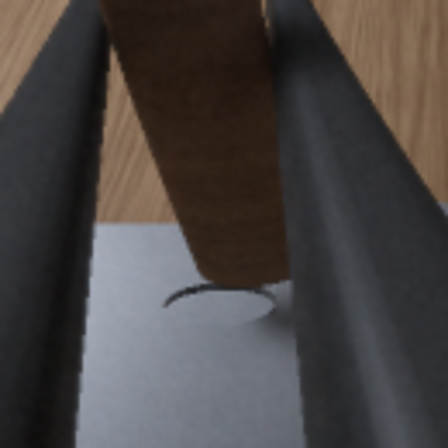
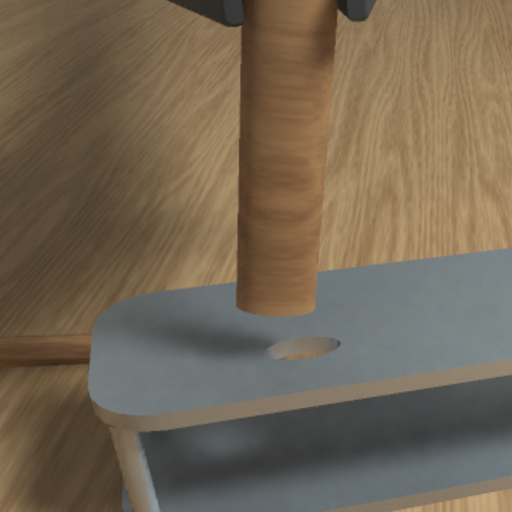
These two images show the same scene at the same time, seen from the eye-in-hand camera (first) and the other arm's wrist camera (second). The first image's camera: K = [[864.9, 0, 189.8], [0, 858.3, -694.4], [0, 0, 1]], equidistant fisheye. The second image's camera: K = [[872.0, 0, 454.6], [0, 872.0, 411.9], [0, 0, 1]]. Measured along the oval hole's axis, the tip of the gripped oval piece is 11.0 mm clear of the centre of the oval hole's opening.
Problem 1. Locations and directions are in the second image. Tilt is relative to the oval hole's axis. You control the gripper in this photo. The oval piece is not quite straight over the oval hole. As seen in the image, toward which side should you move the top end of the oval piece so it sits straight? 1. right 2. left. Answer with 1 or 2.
2
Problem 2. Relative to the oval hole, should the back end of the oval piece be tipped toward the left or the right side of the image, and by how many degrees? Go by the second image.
Toward the left side, 9 degrees
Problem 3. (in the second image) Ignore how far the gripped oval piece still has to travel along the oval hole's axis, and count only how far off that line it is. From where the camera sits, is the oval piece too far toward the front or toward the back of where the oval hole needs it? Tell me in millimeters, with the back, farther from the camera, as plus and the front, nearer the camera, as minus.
-2 mm
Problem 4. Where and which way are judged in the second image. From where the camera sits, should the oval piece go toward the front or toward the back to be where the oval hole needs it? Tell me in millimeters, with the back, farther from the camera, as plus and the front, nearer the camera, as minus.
+2 mm
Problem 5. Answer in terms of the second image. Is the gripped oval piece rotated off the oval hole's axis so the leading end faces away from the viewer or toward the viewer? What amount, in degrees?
2° away
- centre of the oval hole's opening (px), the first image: (220, 304)
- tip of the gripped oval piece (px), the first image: (254, 266)
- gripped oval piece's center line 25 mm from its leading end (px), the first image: (230, 187)
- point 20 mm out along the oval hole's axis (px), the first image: (224, 256)
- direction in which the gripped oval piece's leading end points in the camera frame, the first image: [0.15, 0.99, 0.00]
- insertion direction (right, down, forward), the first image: [0.00, 1.00, 0.04]
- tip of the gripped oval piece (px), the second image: (275, 306)
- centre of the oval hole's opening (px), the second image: (302, 347)
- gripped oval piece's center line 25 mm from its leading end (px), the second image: (282, 181)
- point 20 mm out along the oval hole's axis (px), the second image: (292, 256)
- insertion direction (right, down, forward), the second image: [0.00, 0.82, 0.58]
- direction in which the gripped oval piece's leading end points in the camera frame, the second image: [-0.16, 0.80, 0.57]
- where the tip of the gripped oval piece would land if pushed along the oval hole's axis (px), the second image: (282, 355)
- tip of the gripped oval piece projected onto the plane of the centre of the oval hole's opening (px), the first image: (250, 291)
